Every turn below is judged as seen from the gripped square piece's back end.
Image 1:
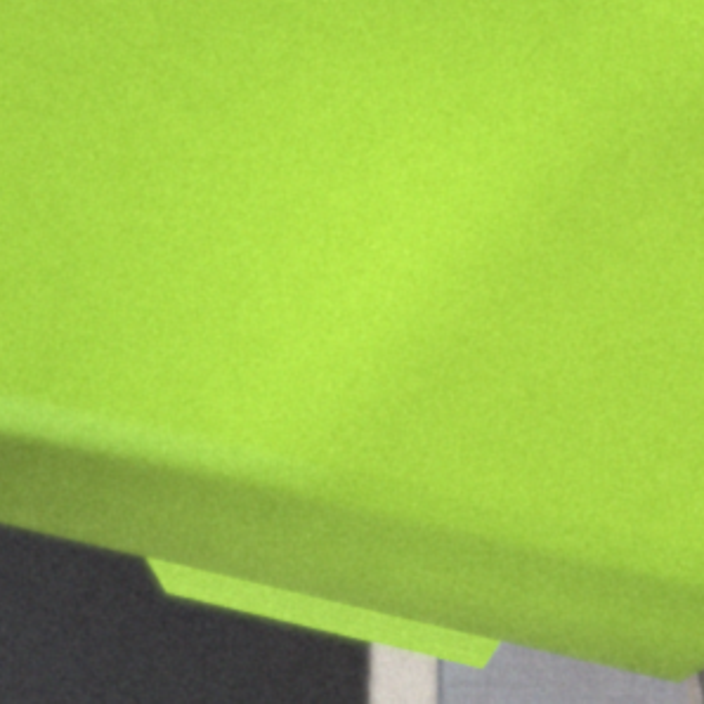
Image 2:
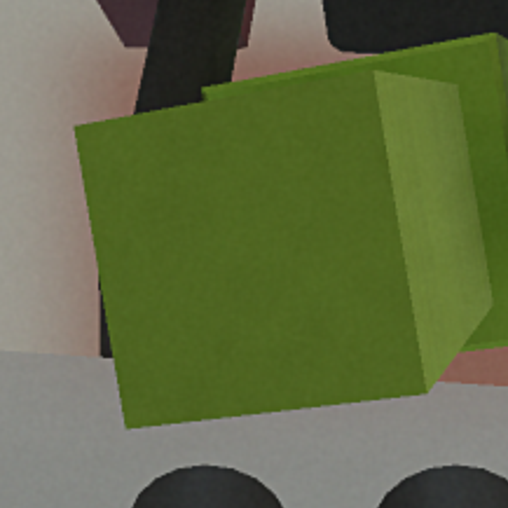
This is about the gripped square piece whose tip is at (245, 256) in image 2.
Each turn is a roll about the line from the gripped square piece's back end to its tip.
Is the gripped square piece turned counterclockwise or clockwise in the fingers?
Clockwise
